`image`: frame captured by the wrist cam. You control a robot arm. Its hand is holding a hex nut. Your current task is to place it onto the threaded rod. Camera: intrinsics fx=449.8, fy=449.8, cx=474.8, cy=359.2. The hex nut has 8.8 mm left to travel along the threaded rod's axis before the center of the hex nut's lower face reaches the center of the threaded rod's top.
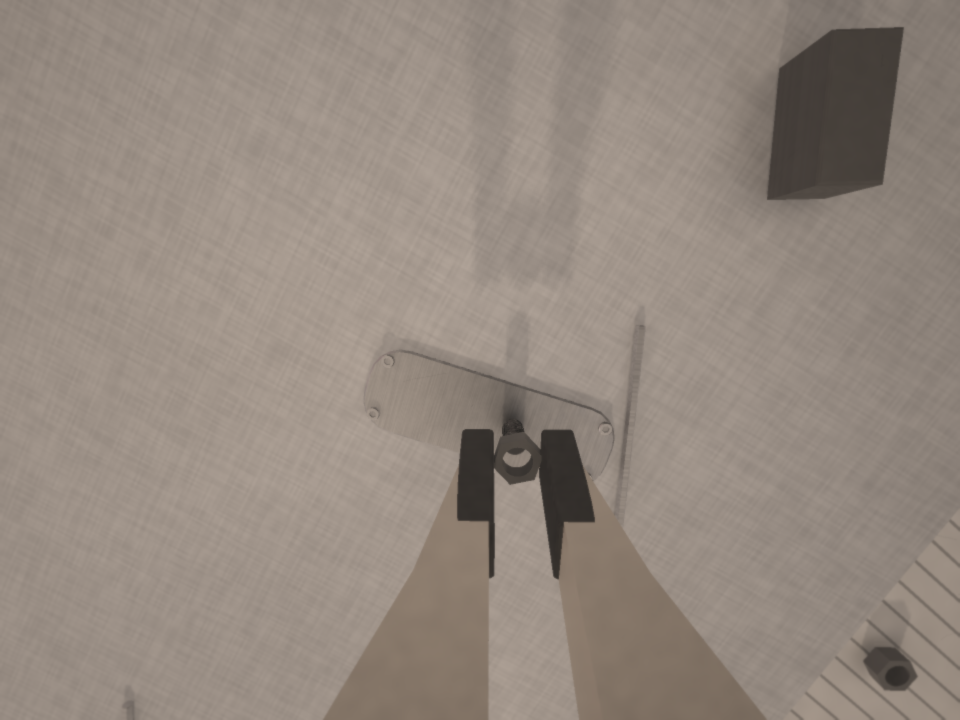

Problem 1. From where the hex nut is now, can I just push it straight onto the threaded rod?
Yes. It's lined up and straight, so push it straight on.
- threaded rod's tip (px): [514, 444]
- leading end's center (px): [516, 453]
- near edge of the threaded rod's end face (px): [513, 432]
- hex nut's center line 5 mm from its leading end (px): [517, 459]
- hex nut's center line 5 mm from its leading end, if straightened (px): [517, 459]
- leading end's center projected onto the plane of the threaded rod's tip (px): [514, 443]
